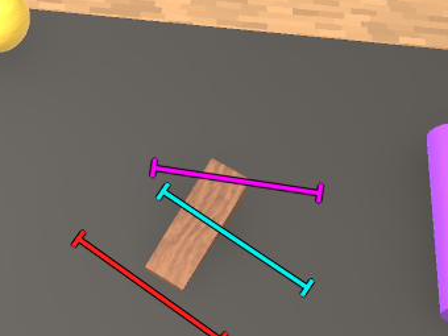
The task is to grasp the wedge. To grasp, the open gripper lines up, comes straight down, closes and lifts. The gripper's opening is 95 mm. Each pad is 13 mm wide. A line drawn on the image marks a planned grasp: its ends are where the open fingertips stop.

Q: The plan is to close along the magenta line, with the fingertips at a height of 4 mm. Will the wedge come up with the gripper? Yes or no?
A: No
